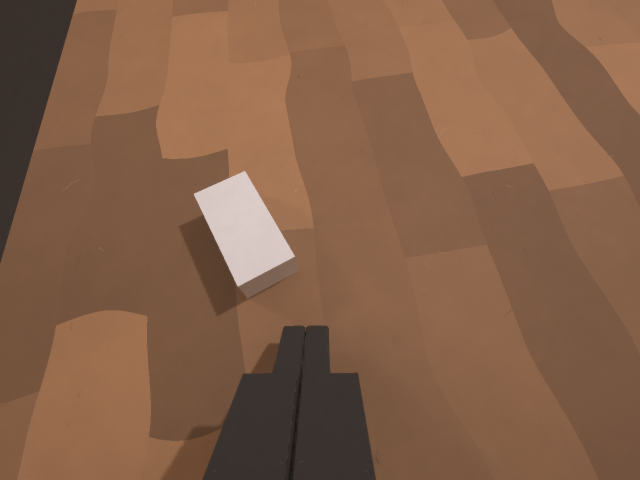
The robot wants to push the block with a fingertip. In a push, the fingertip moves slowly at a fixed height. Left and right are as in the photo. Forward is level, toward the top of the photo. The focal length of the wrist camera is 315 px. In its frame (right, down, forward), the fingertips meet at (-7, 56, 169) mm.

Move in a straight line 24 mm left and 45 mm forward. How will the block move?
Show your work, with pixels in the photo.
The push goes from (306, 344) to (268, 266).
In the photo, it goes mostly up.
The center of mass is at (246, 232).
The push's line passes through the center of mass.
Pushing up, through the center of mass, slides it with almost no turn.
Answer: It slides along with almost no turn.

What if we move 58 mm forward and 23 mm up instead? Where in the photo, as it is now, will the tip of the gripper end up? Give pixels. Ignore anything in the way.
(306, 228)

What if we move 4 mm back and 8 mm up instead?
(305, 351)
